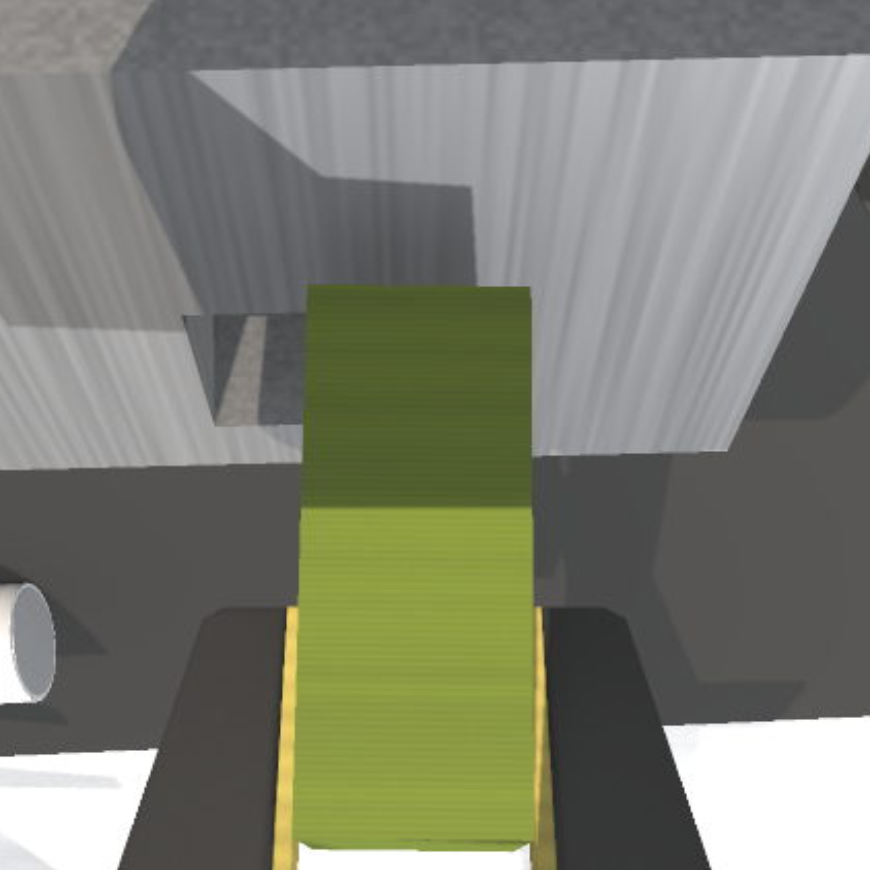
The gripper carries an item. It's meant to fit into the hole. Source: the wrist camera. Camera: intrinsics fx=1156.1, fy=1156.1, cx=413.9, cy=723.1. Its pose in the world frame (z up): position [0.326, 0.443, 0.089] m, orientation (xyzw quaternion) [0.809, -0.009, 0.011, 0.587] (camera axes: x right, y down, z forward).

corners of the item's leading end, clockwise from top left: (307, 284), (531, 286), (512, 386), (324, 384)

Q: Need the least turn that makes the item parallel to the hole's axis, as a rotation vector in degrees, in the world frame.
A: [-9, 2, 0]
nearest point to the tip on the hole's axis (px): (291, 429)
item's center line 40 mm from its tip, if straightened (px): (435, 813)
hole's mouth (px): (292, 373)
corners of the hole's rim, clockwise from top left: (181, 315), (382, 310), (387, 422), (214, 426)
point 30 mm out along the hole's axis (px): (290, 670)
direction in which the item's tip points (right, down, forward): [0.01, -0.99, 0.16]

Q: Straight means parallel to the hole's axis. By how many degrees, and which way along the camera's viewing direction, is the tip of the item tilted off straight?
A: 9° toward the camera

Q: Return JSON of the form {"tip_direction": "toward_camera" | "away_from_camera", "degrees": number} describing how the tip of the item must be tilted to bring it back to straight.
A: {"tip_direction": "away_from_camera", "degrees": 9}

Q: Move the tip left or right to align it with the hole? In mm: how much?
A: left, 11 mm

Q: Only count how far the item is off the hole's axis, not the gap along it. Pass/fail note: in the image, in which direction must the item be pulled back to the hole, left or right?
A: Left

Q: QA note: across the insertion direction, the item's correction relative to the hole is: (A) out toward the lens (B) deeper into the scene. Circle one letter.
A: B

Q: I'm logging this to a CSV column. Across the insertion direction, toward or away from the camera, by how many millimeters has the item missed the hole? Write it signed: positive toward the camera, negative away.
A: 13
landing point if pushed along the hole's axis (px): (416, 277)
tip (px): (418, 339)

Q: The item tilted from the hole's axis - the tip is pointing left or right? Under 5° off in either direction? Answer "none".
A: none
